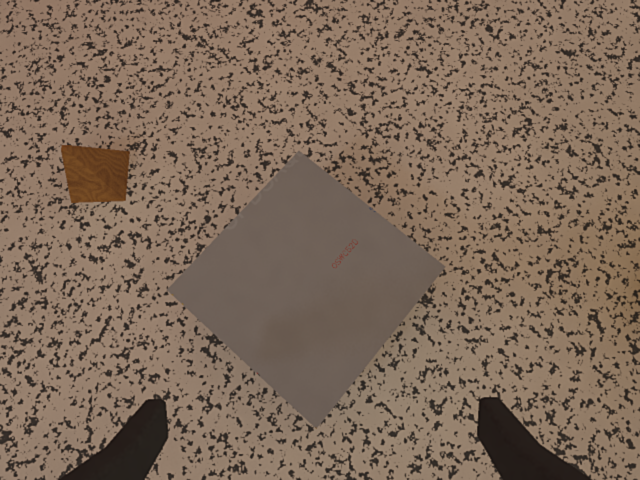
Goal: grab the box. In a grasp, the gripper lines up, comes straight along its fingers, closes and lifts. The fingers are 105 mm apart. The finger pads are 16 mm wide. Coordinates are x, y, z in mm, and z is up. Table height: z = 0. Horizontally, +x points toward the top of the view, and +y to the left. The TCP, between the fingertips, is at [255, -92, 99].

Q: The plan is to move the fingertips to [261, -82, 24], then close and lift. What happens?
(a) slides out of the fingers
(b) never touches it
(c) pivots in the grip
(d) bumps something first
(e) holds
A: a
